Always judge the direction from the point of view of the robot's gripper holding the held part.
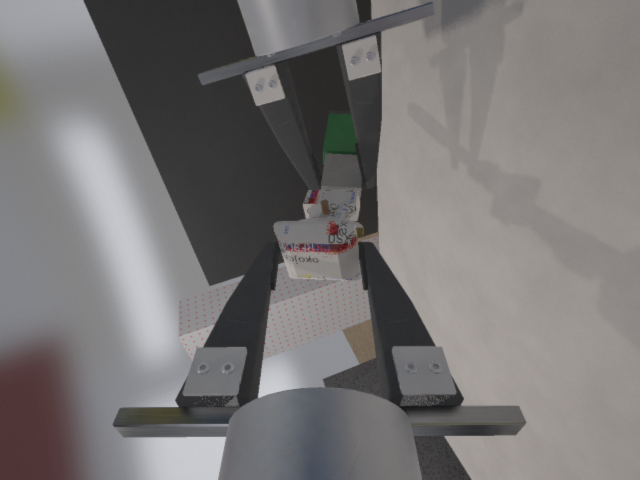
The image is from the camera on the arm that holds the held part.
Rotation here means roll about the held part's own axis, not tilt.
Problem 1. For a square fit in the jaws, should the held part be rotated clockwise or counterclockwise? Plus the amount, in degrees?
9° clockwise

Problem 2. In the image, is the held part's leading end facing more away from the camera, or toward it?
away
